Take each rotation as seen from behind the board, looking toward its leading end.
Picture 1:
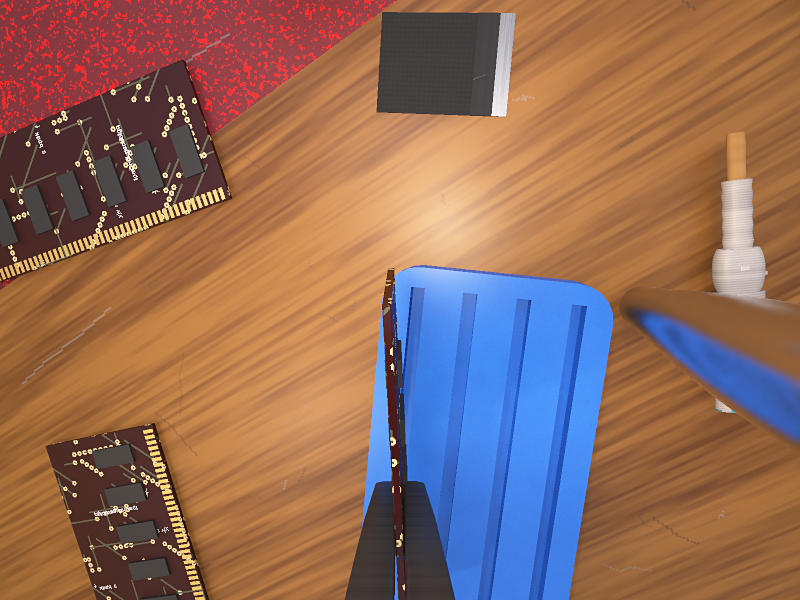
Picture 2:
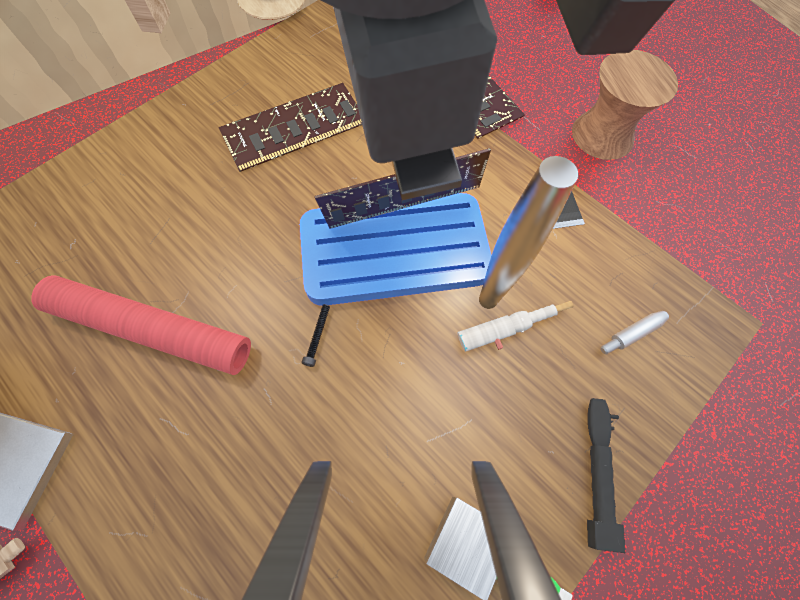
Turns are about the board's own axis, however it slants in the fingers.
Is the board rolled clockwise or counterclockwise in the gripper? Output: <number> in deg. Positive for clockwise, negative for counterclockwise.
-3

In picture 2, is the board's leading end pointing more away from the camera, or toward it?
Away

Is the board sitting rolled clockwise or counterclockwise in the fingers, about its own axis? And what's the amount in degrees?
3 degrees counterclockwise
